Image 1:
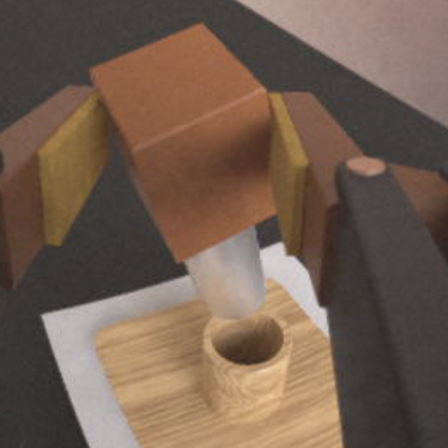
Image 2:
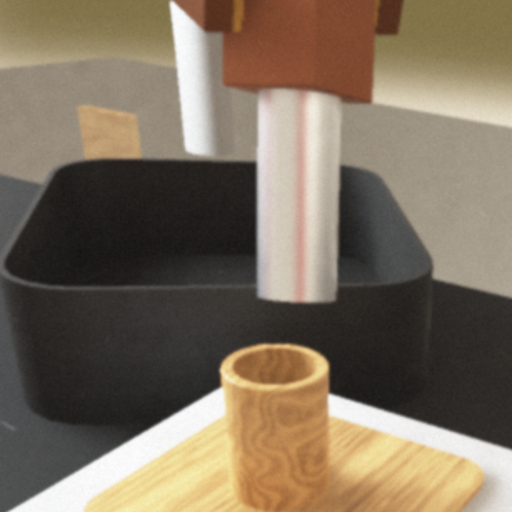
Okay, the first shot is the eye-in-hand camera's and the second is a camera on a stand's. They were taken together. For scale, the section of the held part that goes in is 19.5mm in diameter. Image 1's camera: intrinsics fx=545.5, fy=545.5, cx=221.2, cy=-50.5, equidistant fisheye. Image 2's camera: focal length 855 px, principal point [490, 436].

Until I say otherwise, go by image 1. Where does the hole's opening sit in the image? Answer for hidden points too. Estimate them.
[247, 337]

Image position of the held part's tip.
[233, 291]

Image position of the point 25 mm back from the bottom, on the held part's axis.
[220, 250]

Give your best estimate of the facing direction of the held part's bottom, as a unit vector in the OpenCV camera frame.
[0.15, 0.88, 0.46]

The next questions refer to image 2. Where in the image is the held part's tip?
[297, 297]

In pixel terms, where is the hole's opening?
[275, 365]

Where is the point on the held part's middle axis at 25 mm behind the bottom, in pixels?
[298, 196]

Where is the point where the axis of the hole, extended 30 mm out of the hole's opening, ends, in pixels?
[271, 256]

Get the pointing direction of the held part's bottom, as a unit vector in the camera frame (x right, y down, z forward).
[-0.07, 0.97, 0.24]

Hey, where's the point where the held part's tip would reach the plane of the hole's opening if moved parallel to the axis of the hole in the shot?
[299, 367]

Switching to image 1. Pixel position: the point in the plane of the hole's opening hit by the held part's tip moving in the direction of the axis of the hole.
[231, 328]

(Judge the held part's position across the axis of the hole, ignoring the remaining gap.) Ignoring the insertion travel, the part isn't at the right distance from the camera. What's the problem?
It's too far from the camera.

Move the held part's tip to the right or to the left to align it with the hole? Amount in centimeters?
right, 0.52 cm

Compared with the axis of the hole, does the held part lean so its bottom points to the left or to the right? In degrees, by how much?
right, 8.3°

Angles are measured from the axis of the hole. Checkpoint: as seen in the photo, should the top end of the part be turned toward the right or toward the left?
right

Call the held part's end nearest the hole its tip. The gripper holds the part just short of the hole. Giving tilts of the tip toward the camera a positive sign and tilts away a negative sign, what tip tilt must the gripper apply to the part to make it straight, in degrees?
+14.0°

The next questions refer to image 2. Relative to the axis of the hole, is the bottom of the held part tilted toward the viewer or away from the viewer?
toward

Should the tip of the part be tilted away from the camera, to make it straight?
Yes
